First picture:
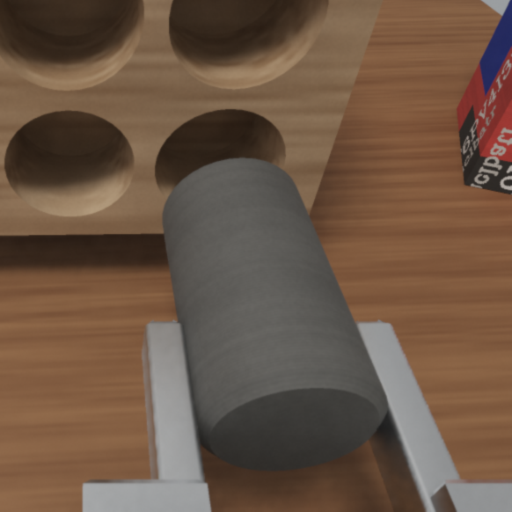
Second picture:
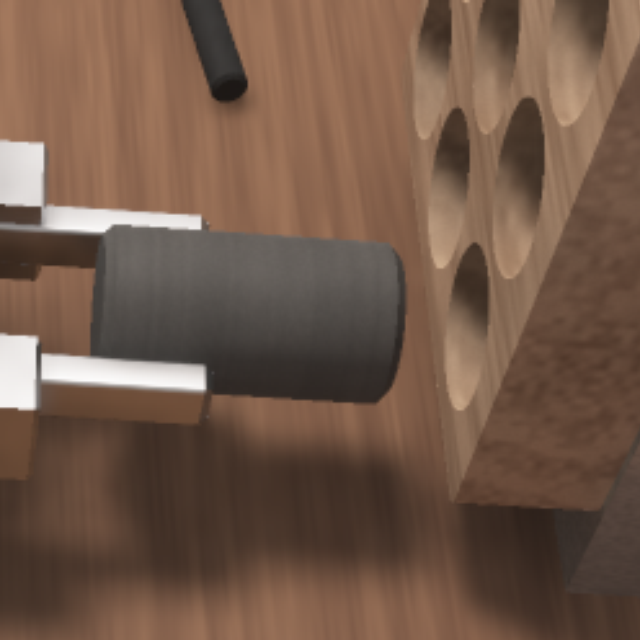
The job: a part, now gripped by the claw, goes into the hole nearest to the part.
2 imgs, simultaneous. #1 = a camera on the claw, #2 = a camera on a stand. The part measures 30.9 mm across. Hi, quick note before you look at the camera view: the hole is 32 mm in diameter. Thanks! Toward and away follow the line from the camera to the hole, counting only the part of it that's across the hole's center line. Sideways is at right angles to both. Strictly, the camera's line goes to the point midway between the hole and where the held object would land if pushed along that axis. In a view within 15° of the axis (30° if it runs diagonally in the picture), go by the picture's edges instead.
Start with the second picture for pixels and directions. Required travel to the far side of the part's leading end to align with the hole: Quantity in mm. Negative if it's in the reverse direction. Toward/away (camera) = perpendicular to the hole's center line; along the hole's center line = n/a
-1.1

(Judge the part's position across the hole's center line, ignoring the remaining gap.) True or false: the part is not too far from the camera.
False

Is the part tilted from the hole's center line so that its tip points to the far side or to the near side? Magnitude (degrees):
0°

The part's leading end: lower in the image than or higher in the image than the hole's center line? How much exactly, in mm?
Lower, 0.4 mm

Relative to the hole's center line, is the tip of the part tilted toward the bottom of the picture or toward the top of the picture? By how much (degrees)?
0°
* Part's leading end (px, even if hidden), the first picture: (228, 207)
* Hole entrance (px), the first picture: (219, 166)
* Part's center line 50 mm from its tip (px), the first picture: (282, 399)
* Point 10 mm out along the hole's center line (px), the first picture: (226, 191)
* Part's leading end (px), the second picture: (389, 324)
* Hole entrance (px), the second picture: (466, 327)
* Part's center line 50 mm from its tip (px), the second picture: (130, 307)
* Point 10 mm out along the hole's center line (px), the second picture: (415, 323)
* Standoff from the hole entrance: 14.7 mm
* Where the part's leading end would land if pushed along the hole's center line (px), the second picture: (464, 329)
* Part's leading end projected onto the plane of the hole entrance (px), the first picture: (217, 169)
